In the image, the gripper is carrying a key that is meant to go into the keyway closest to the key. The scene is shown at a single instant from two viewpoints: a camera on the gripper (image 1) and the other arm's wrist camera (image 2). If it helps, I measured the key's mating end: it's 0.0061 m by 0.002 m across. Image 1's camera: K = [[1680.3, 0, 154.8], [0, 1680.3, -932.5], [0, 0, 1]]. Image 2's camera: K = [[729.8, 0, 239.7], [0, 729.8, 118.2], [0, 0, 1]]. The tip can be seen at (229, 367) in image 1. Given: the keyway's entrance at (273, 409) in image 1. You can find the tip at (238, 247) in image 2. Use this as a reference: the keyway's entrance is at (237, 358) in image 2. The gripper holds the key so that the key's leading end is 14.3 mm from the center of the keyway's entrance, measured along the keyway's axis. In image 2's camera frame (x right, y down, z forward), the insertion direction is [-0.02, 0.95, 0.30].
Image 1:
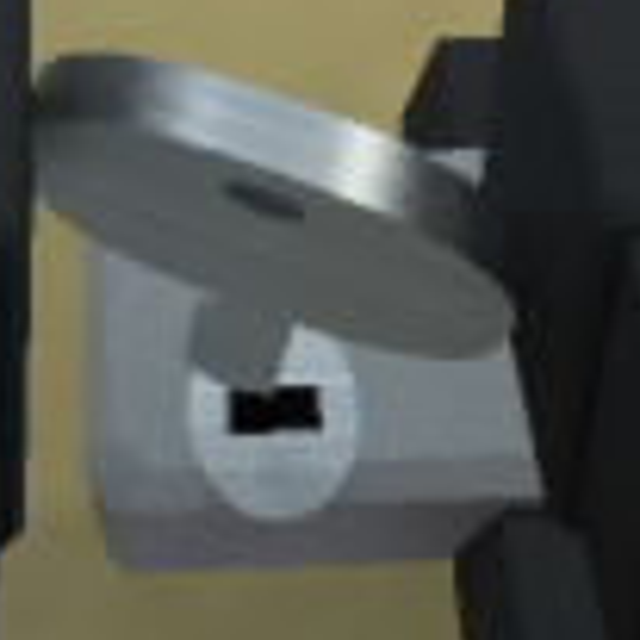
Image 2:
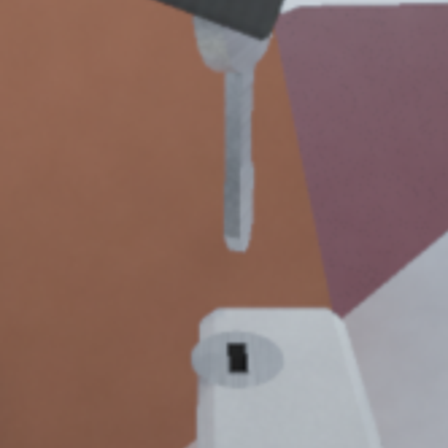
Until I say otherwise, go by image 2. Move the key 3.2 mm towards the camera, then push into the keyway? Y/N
No. Tilt the key's tail end 2 deg away from the camera, pivoting on its tip. Roll it 19 deg counterclockwise, as seen from its tail end. Then make that move, and guide it straight in.
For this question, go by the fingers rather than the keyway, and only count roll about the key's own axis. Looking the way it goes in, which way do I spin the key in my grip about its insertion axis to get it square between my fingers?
Counterclockwise
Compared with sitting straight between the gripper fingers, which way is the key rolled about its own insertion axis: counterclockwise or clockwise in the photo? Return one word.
clockwise
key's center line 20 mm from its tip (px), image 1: (244, 292)
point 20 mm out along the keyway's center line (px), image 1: (280, 343)
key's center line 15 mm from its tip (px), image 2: (240, 138)
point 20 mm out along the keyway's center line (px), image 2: (241, 217)
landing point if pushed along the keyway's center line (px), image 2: (236, 343)
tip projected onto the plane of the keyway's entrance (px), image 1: (228, 413)
